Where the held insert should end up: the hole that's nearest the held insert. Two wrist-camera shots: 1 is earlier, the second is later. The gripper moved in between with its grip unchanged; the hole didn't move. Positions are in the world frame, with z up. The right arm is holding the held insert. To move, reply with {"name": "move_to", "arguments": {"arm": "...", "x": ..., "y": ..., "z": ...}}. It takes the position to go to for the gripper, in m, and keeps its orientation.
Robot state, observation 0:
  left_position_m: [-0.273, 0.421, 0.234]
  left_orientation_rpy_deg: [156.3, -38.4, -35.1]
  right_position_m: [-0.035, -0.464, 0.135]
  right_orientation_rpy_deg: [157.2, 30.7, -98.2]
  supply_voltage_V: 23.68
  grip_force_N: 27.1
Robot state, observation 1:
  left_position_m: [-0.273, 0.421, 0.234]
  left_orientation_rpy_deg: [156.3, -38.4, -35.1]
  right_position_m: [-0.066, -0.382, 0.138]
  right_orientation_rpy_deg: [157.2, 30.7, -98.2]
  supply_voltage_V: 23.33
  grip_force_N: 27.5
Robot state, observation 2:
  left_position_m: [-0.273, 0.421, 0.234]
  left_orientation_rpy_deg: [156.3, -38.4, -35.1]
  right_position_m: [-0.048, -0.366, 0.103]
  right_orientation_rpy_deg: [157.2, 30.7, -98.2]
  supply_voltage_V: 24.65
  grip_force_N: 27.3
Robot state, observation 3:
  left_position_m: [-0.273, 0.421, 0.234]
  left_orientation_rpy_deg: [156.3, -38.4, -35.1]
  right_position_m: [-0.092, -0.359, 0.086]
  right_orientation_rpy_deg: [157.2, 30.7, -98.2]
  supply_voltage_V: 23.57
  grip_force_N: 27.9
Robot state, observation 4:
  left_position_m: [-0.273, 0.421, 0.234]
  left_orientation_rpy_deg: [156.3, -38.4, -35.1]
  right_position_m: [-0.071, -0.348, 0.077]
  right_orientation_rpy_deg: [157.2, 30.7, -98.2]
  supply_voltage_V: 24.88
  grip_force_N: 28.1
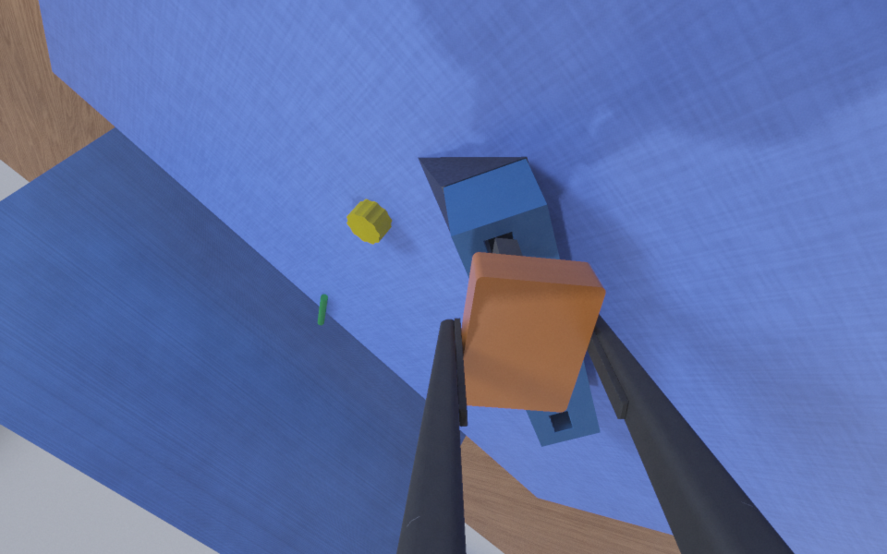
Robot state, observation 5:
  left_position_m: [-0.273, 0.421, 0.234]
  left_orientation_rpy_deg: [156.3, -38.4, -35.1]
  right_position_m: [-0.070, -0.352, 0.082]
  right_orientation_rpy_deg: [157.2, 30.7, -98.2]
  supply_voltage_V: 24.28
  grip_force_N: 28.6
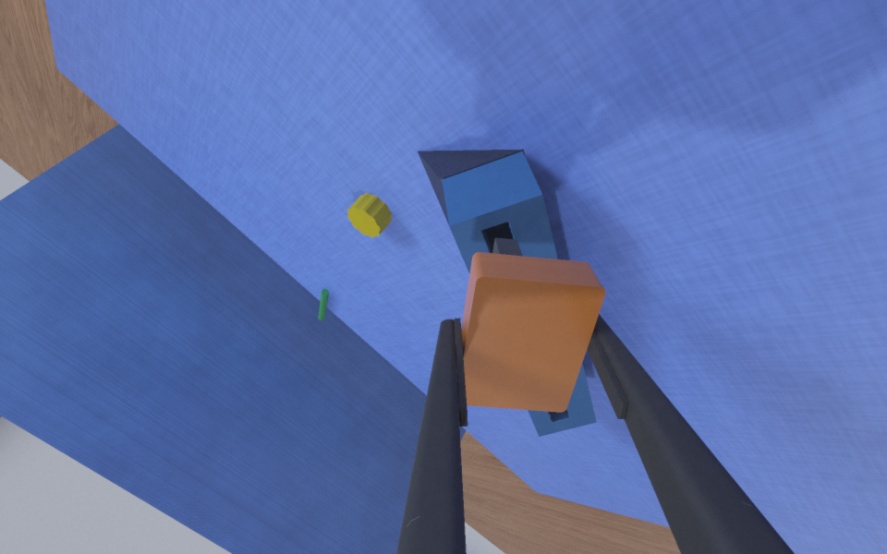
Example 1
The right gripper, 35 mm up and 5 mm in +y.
{"name": "move_to", "arguments": {"arm": "right", "x": -0.070, "y": -0.347, "z": 0.117}}
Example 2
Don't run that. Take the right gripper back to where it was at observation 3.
{"name": "move_to", "arguments": {"arm": "right", "x": -0.092, "y": -0.359, "z": 0.086}}
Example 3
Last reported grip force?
28.6 N
